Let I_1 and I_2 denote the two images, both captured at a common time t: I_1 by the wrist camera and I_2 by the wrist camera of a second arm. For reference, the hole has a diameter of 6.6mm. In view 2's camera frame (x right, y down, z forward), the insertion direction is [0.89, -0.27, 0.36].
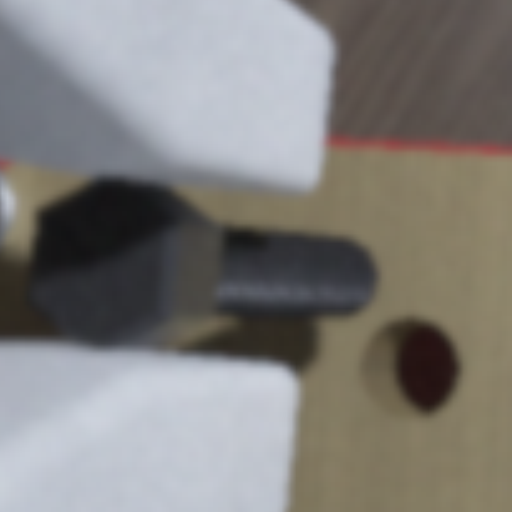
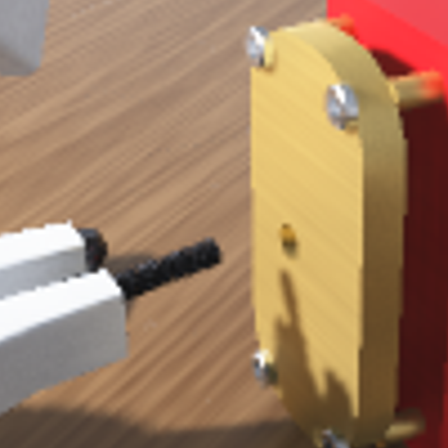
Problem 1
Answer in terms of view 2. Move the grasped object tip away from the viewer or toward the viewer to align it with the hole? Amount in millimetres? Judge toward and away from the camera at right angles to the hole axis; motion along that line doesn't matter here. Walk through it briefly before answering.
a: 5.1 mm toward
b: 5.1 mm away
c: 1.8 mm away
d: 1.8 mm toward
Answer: View 2: tip at [215, 251], hole at [289, 243]
View 1: tip at [342, 277], hole at [410, 368]
Let g be the gap along the axis, d the offset away from view 2's camera, and s the offset downward in view 2
s ≈ -1.8 mm
In view 2 it looks 12.2 mm out along the axis: 0.92 g + 0.4 d = 12.2
In view 1 it looks -5.4 mm across the axis (down is positive): -0.89 d + 0.46 s = -5.4
Solving: g = 11.0 mm, d = 5.1 mm
Answer: a
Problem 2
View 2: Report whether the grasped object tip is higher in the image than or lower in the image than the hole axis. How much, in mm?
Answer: higher, 1.8 mm
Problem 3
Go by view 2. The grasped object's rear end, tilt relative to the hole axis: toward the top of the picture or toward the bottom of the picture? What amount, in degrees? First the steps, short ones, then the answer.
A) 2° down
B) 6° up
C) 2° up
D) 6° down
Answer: Tip at [215, 251]
10 mm back along its center line: [161, 271]
If it were straight, that would be at [160, 265]
The difference has a component of 6.6 px toward the bottom of the picture
At about 6.1 px/mm, that's 6.6 / 6.1 = 1.1 mm
Its rear end leans asin(1.1 / 10) = 6° that way, so its tip points toward the top of the picture
Answer: D
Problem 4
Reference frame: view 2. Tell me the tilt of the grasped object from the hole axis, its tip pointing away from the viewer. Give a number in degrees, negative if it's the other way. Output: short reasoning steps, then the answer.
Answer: If it were straight, the grasped object would be seen about 69° from end-on
It's seen about 72° from end-on
Its rear end leans 72 - 69 = 3° away from the viewer, so its tip points toward the viewer
Answer: -3
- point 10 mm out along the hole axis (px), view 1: [361, 369]
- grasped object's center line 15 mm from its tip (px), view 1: [218, 270]
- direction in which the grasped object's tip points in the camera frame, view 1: [0.26, 0.01, 0.96]
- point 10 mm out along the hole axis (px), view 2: [235, 257]
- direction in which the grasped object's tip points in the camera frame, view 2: [0.88, -0.37, 0.31]
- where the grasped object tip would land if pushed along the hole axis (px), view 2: [275, 235]
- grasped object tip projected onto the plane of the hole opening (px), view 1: [397, 283]
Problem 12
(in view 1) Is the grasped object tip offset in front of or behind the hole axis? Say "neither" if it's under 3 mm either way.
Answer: neither
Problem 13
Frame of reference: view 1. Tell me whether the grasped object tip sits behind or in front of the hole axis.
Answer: behind
